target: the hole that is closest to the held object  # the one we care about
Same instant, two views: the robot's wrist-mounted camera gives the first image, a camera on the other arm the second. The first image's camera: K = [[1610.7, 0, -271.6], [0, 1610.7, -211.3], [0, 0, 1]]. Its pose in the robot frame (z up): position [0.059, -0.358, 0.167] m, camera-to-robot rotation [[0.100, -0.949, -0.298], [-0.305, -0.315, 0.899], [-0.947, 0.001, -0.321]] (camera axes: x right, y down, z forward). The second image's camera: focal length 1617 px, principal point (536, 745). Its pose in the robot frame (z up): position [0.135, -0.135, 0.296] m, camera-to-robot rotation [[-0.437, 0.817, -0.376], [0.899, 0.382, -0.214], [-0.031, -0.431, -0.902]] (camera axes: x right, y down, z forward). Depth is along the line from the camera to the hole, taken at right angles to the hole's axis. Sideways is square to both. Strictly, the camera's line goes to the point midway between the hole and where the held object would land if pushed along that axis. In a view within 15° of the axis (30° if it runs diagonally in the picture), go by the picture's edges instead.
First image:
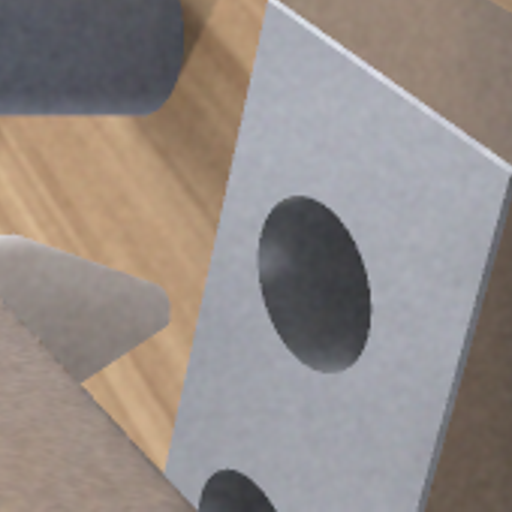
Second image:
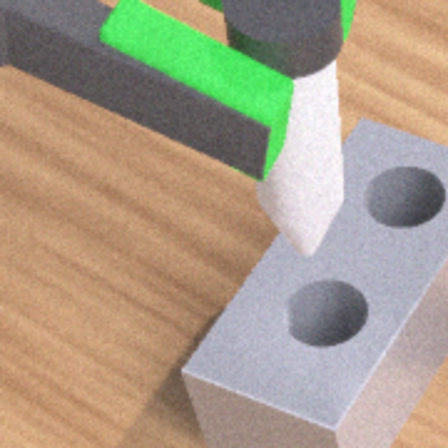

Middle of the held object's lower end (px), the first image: (160, 305)
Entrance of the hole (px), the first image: (311, 283)
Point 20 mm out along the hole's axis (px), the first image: (115, 306)
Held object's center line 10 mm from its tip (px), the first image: (51, 317)
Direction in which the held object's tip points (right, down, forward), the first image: [0.97, -0.02, 0.24]
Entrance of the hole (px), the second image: (325, 313)
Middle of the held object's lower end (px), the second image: (306, 247)
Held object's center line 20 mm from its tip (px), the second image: (297, 157)
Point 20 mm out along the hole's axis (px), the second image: (308, 232)
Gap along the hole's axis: 16.2 mm
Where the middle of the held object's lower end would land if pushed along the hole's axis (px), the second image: (320, 312)
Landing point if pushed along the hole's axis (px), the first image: (318, 286)
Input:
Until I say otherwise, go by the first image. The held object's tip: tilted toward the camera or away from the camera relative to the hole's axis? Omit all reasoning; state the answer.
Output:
Toward
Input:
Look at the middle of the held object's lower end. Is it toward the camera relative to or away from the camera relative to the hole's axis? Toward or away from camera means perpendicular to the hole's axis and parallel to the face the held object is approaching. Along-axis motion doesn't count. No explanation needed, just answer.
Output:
Toward
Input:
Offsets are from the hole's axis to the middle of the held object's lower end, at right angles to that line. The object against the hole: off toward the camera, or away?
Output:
toward the camera
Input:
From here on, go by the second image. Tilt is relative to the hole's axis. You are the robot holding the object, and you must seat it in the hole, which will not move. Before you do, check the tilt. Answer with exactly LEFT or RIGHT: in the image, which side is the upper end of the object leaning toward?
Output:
RIGHT
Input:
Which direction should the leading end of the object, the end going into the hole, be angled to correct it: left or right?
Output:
right
